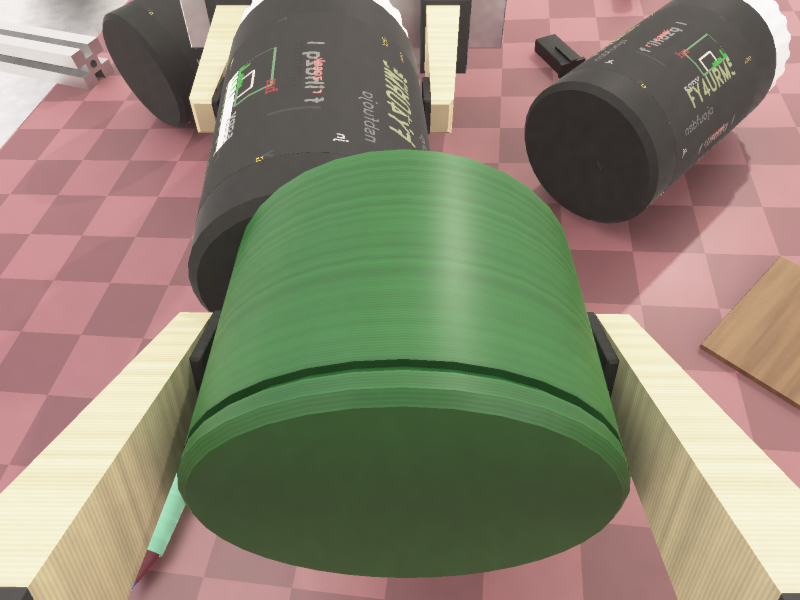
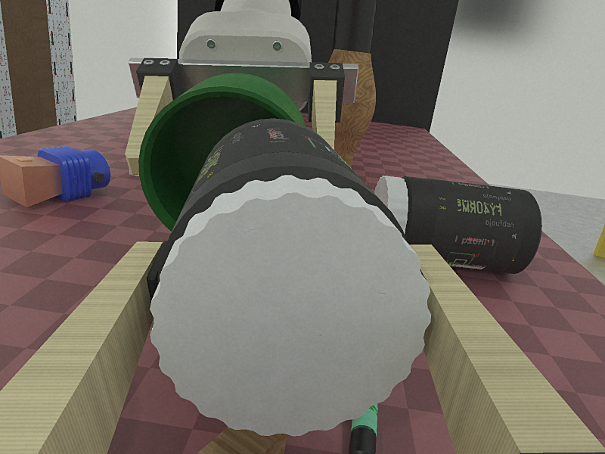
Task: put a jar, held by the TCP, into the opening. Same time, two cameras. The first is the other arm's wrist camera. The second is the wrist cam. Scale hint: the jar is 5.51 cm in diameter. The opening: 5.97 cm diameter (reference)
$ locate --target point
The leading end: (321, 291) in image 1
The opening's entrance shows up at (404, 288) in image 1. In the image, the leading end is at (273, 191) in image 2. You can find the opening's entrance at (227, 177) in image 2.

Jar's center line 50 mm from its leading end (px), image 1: (324, 143)
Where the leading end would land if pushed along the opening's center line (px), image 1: (320, 302)
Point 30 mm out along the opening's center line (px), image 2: (215, 206)
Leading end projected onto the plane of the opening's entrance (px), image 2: (273, 188)
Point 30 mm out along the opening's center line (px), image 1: (404, 196)
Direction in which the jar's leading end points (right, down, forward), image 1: [0.07, 0.80, -0.59]
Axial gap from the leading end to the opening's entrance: 2.9 mm

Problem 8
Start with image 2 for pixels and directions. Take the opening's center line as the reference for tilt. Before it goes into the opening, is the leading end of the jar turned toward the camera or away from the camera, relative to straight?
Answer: away

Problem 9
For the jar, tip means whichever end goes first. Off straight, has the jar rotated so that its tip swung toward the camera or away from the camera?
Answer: Away from the camera

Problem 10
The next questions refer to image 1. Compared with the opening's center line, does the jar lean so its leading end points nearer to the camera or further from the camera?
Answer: Further
